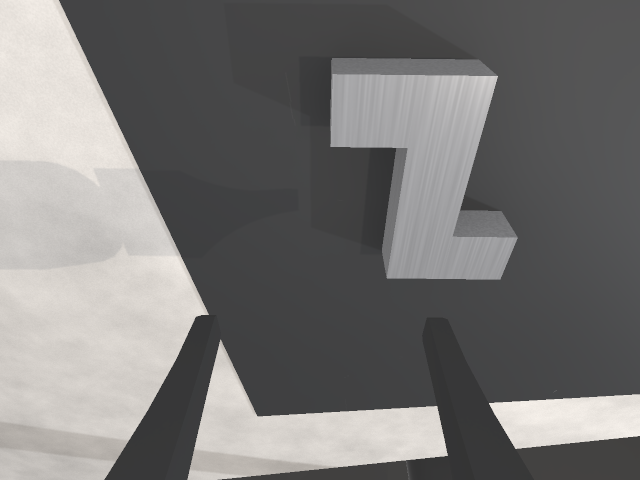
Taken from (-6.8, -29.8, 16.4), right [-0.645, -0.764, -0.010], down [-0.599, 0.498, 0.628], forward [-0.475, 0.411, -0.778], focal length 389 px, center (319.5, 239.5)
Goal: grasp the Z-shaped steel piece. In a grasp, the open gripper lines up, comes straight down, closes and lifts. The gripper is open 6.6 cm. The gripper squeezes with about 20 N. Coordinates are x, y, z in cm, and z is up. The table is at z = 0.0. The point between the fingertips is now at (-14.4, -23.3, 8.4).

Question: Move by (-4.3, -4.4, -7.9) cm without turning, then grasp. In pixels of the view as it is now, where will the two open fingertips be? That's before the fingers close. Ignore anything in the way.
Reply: (381, 200) and (517, 201)

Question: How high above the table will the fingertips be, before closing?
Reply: 0.4 cm

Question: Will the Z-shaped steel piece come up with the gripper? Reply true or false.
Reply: true

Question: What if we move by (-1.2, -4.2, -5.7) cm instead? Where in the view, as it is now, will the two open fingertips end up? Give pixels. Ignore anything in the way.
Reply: (339, 185) and (502, 186)

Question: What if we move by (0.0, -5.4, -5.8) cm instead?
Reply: (343, 146) and (517, 147)
